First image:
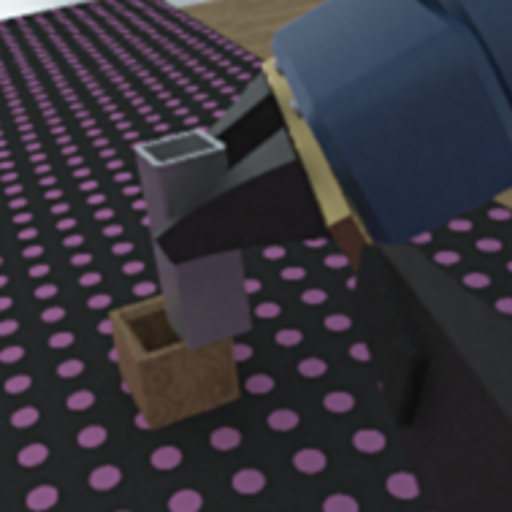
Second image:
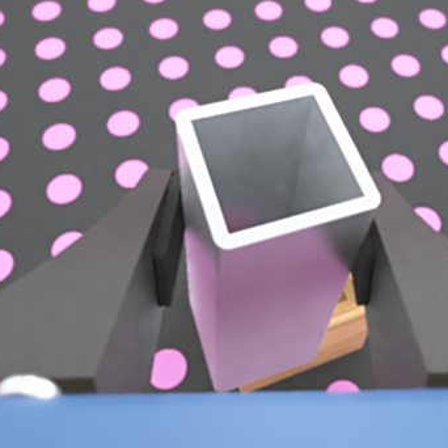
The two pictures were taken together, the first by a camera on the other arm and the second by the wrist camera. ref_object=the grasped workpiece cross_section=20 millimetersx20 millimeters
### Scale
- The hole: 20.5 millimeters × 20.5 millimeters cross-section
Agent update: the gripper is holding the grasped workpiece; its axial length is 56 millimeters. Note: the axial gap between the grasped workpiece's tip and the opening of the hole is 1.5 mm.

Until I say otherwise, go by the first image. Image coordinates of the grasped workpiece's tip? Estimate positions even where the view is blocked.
[208, 323]

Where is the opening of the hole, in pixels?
[167, 321]

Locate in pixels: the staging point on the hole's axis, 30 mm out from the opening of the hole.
[153, 235]

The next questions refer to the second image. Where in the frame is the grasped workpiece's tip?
[251, 325]

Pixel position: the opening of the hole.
[284, 268]

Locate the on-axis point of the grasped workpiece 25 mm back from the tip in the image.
[259, 269]

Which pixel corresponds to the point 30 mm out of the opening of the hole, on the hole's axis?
[289, 194]

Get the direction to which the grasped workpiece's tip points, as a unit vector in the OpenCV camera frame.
[-0.11, 0.61, 0.78]

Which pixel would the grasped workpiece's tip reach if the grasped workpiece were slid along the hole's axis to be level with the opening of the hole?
[252, 328]

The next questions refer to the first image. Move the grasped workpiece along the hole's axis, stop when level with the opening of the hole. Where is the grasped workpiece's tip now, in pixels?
[209, 328]

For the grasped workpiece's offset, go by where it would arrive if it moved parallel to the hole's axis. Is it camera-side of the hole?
Yes.

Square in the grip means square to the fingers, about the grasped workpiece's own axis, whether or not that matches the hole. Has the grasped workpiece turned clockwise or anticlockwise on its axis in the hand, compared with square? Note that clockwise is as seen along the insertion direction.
anticlockwise

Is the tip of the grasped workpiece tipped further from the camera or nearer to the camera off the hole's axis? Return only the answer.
nearer

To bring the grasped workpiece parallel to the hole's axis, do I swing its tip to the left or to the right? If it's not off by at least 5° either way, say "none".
none

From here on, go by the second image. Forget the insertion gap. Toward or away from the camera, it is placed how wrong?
Too much toward the camera

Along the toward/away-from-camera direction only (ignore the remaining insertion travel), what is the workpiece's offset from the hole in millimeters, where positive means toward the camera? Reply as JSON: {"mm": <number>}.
{"mm": 12.6}

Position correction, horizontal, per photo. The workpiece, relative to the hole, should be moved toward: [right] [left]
Right

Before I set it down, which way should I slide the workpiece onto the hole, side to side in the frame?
Right
